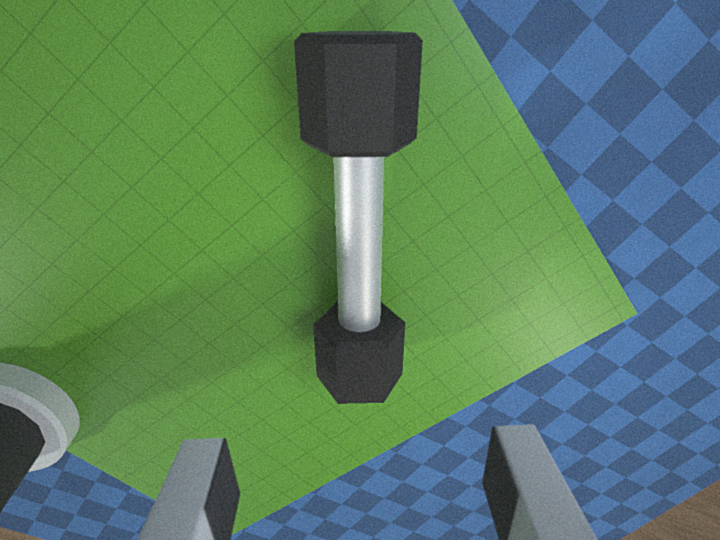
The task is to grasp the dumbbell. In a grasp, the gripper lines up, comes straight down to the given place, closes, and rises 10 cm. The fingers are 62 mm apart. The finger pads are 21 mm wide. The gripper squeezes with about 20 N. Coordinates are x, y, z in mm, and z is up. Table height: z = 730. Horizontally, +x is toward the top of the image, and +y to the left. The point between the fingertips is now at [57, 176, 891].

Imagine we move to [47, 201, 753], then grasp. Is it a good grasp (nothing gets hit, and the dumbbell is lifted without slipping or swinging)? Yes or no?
No

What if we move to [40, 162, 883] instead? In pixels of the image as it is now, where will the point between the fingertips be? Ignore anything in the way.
[411, 473]

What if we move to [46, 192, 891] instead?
[301, 492]

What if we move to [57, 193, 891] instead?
[290, 463]

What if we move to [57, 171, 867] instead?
[374, 387]

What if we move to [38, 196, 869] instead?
[294, 441]

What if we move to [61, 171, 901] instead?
[384, 489]

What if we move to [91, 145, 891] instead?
[508, 351]
